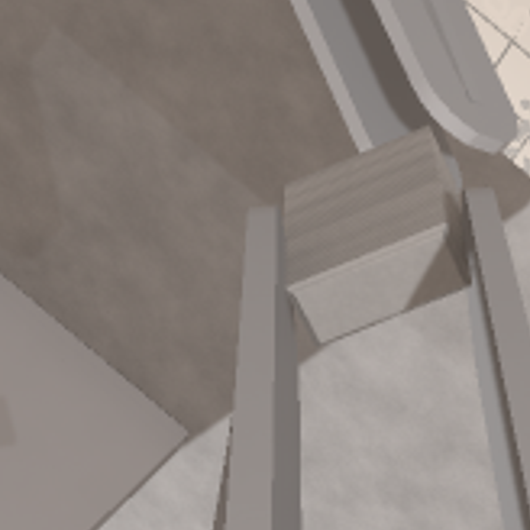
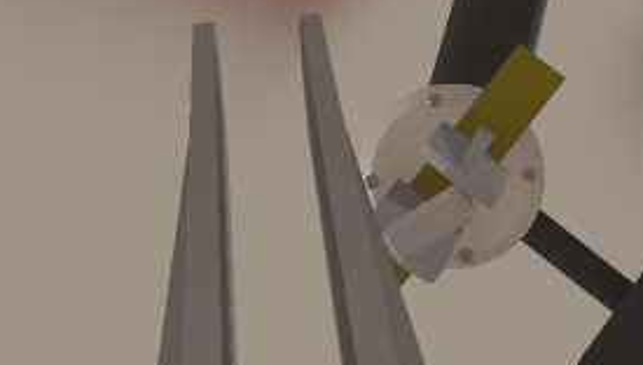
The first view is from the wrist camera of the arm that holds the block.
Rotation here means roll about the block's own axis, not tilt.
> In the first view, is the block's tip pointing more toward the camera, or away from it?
away
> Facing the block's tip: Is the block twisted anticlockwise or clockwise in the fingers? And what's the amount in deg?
clockwise, 19°
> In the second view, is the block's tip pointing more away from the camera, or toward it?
toward
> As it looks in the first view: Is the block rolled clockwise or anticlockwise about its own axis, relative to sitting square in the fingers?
anticlockwise
